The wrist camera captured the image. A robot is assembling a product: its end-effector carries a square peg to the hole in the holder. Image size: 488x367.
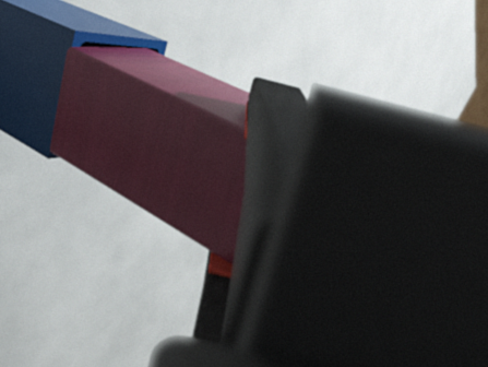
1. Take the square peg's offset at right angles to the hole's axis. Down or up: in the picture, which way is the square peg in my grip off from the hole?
down
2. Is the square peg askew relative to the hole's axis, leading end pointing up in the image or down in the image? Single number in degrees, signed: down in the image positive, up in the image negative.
-1.0
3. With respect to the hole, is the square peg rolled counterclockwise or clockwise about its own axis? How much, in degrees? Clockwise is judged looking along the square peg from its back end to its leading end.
counterclockwise, 3.4 degrees
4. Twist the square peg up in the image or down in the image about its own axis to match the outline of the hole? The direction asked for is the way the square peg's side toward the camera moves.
up
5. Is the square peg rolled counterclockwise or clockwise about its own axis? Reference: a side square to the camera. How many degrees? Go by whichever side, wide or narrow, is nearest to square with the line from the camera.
counterclockwise, 23.5 degrees
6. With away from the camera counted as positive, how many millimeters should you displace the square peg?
3.7 mm
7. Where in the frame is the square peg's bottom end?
(102, 98)
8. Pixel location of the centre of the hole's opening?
(111, 96)
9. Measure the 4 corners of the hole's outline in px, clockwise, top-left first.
(81, 40), (160, 49), (137, 143), (57, 149)
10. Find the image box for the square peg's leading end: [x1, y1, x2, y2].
[49, 46, 150, 153]
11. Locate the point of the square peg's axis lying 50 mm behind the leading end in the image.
(230, 165)
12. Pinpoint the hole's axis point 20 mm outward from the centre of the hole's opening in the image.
(158, 119)
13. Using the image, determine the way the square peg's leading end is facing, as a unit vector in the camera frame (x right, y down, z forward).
[-0.78, -0.37, 0.50]
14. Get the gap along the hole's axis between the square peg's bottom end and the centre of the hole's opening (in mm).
0.5 mm
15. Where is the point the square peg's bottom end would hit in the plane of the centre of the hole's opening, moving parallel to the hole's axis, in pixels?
(101, 98)
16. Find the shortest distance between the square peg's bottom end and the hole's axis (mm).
4.1 mm
